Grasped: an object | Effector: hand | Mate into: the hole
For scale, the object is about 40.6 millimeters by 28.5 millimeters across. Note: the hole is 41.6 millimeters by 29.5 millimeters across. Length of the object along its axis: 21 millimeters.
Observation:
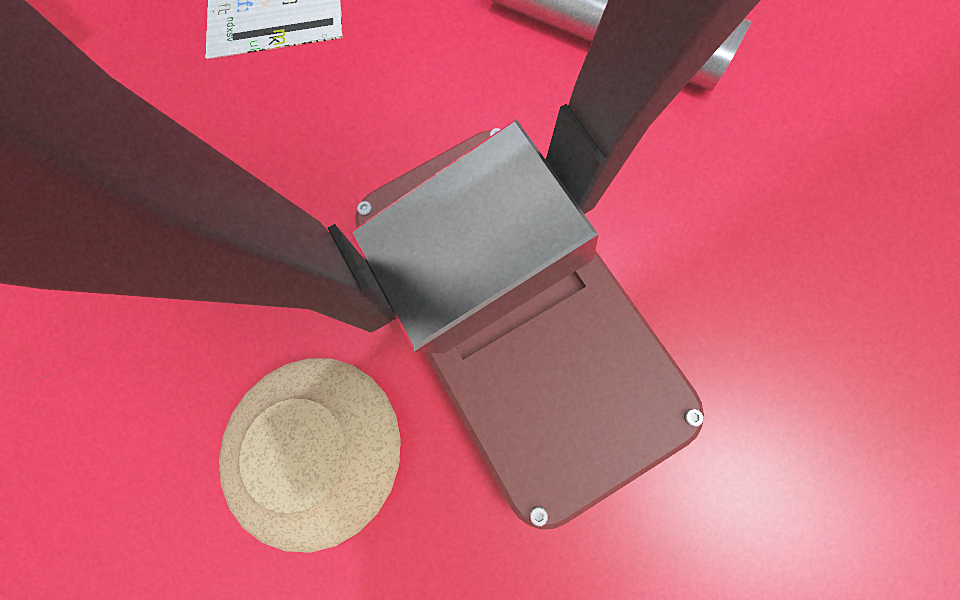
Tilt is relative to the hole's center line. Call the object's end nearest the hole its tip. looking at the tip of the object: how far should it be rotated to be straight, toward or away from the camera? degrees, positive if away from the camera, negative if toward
-5°

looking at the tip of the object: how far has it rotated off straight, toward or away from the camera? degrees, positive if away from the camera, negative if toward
+5°

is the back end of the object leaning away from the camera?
no

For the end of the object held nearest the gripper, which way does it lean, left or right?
left

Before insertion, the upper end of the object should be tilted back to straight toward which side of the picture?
Right

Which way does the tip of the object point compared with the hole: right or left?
Right

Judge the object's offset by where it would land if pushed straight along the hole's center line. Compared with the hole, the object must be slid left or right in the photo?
Right

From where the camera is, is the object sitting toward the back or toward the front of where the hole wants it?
front
